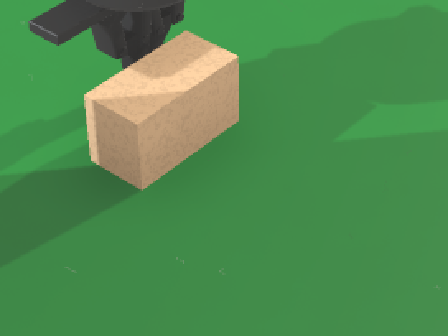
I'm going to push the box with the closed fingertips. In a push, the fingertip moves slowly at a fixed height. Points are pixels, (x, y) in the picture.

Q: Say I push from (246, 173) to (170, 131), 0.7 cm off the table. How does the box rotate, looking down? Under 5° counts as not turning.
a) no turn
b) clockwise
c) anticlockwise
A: a
